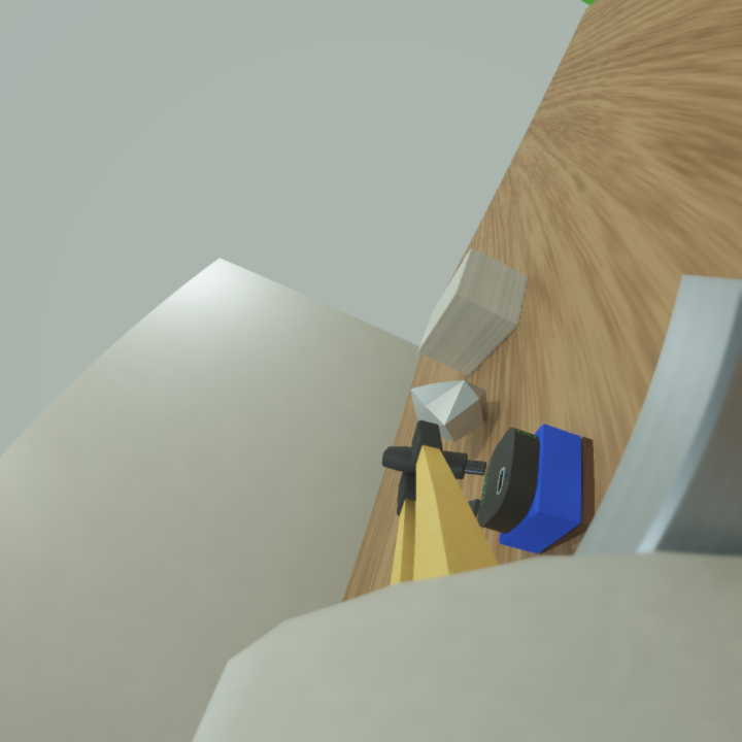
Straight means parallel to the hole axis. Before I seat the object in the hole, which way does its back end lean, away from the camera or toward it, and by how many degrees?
Away from the camera, by 16.0 degrees.

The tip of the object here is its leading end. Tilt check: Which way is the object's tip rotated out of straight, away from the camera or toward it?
The tip is rotated 16.0° toward the camera.

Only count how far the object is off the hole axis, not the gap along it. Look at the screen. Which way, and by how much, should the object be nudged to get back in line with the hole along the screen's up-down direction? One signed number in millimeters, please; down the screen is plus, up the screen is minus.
+2 mm

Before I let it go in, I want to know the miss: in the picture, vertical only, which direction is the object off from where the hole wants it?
Up

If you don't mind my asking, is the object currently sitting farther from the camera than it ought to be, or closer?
closer

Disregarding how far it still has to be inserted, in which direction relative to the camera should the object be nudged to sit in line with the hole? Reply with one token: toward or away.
away

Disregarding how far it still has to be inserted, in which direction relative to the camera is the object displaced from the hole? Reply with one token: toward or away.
toward

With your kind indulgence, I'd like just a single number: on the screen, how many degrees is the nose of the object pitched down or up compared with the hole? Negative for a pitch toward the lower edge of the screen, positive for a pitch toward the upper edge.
+11.4°
